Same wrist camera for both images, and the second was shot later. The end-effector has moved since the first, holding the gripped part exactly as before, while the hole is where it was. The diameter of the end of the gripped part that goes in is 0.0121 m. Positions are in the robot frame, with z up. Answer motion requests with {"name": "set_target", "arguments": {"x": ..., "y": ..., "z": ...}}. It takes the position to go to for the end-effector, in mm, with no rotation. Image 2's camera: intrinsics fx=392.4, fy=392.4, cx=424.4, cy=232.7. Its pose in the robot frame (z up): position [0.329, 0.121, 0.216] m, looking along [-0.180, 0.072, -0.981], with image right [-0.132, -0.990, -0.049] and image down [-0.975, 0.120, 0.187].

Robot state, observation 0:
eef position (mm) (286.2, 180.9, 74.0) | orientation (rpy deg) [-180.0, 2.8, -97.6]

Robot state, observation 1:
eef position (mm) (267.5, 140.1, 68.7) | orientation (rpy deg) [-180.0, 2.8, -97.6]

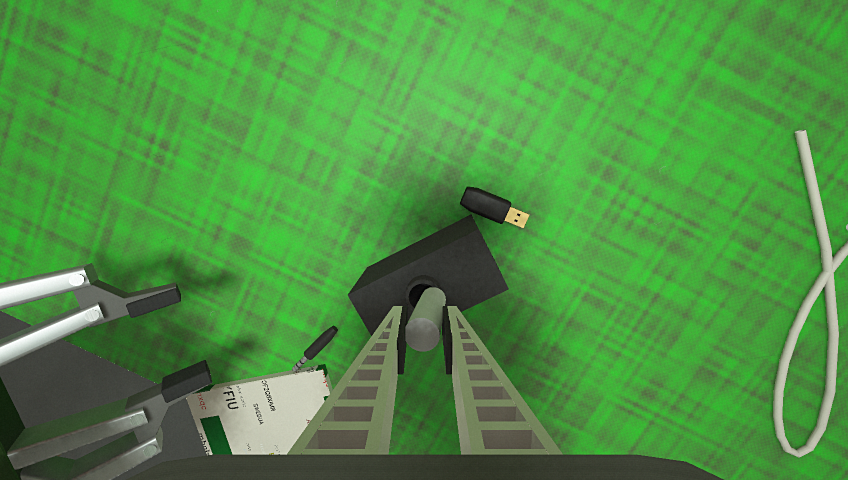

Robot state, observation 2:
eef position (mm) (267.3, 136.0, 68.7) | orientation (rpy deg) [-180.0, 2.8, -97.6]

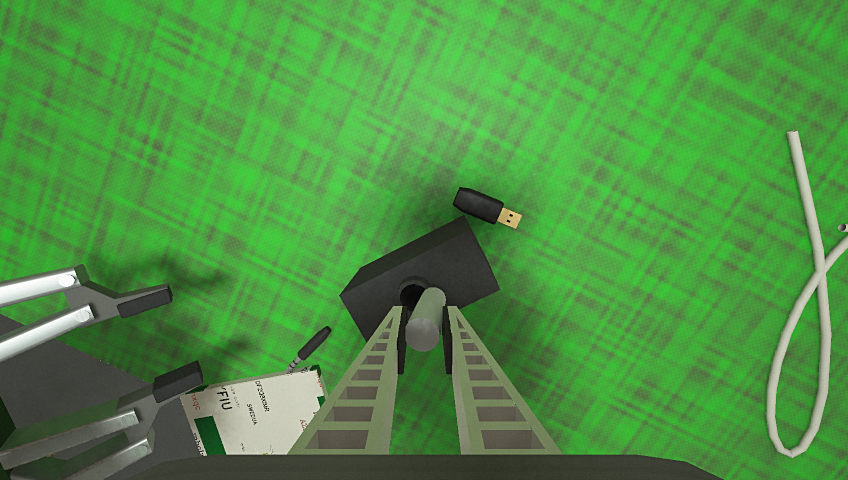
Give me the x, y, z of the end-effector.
(267.3, 136.0, 68.7)
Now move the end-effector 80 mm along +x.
{"name": "set_target", "arguments": {"x": 347.3, "y": 136.0, "z": 68.7}}
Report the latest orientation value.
[-180.0, 2.8, -97.6]
